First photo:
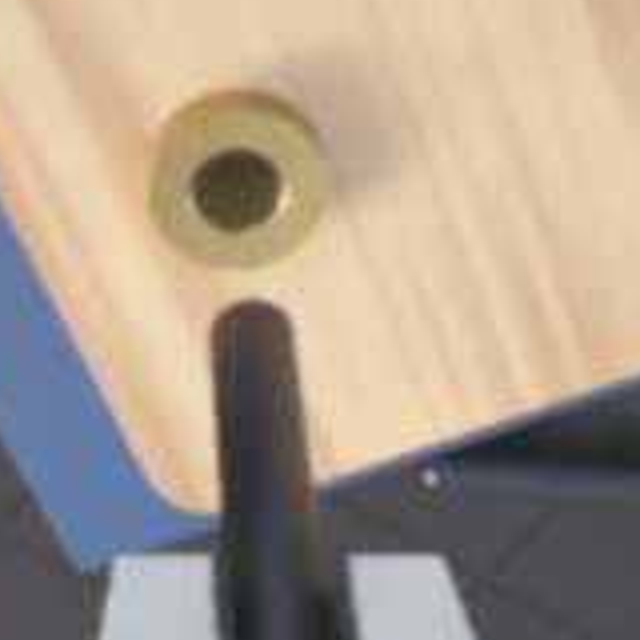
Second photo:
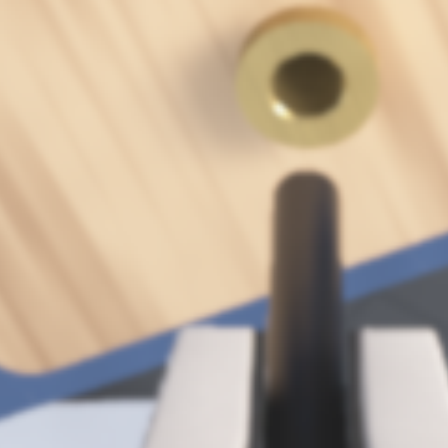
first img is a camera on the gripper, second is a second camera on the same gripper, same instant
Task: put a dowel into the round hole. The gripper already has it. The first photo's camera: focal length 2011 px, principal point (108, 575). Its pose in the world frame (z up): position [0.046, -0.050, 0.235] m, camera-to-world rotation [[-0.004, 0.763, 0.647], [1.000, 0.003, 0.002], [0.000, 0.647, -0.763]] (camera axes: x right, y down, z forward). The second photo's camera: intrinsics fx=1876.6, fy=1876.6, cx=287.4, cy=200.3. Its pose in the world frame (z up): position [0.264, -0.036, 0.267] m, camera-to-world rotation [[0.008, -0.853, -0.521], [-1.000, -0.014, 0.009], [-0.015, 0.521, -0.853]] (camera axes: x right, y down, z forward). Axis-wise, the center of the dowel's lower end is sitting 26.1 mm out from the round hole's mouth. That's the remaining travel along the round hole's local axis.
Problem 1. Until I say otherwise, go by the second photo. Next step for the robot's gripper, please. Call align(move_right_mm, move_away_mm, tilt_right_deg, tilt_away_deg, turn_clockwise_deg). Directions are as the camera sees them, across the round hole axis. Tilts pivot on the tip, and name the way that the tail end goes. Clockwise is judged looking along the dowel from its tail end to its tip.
align(0.0, -0.4, 0, 0, 0)
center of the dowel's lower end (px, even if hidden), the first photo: (251, 330)
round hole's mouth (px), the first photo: (237, 193)
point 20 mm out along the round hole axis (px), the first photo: (247, 298)
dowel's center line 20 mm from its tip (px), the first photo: (263, 459)
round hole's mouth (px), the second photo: (307, 86)
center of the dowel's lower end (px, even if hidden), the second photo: (306, 194)
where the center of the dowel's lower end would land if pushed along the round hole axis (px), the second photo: (307, 89)
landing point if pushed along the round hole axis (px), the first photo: (237, 189)

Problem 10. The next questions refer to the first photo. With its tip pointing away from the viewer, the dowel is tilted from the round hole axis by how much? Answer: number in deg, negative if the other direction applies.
0
